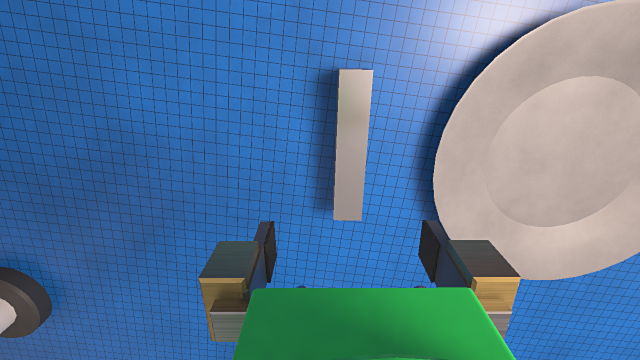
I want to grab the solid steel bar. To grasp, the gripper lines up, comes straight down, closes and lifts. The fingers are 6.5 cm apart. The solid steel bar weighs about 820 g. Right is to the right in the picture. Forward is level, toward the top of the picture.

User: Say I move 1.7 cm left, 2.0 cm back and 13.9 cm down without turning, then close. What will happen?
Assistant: A finger hits the solid steel bar on the way in.
